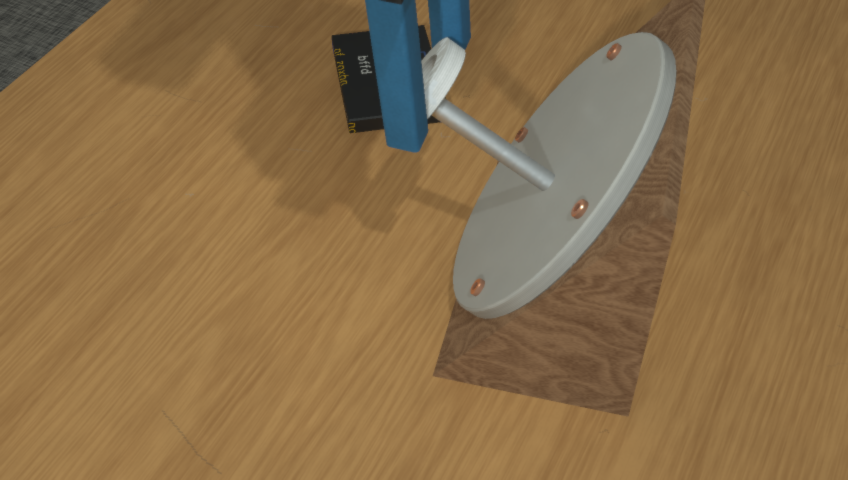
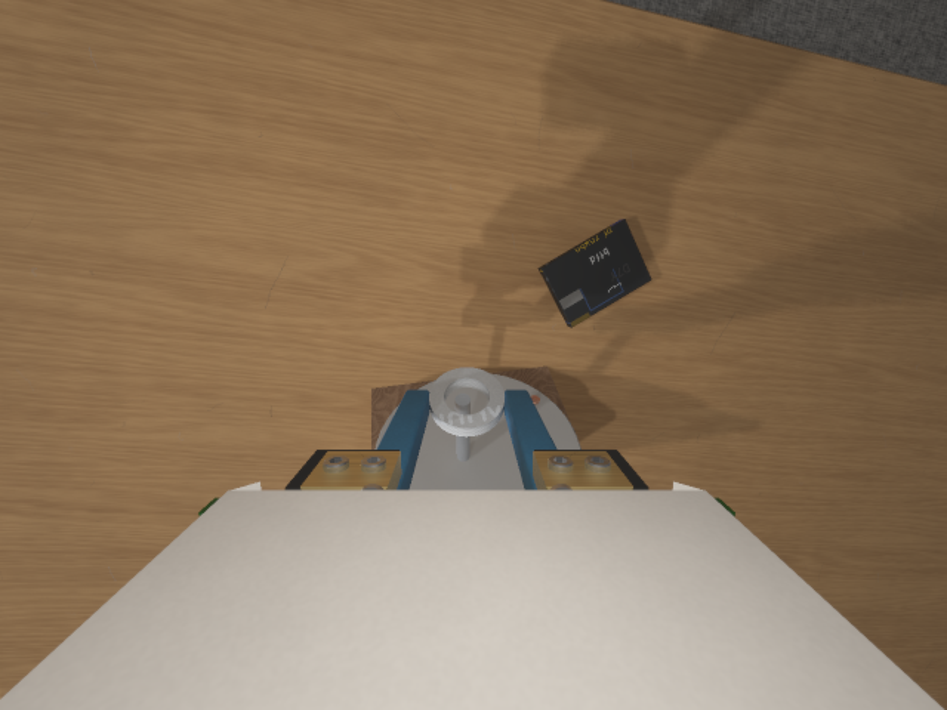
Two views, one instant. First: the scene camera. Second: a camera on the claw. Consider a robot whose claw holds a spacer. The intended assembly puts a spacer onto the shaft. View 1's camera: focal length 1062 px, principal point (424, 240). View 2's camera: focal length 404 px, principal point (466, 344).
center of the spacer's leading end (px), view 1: (435, 91)
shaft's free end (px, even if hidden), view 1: (429, 100)
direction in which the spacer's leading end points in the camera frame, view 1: [0.81, 0.52, 0.27]
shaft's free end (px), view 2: (462, 399)
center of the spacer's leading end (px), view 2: (466, 405)
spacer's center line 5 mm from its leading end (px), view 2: (466, 397)
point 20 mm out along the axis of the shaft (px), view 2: (462, 367)
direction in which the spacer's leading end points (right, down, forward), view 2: [0.00, 0.70, 0.71]
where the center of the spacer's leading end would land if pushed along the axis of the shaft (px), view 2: (466, 405)
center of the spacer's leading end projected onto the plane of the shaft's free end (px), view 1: (436, 92)

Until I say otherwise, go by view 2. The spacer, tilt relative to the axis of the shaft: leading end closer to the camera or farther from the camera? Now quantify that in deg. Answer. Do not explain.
farther, 0.4°

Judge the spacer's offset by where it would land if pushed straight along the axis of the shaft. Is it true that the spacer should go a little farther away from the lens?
Yes

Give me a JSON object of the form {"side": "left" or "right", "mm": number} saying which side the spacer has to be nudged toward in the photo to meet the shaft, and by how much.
{"side": "left", "mm": 1.7}

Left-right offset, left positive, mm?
-1.7 mm

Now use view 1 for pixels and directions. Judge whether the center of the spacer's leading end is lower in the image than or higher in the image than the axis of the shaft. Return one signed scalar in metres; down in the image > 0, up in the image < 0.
-0.0032
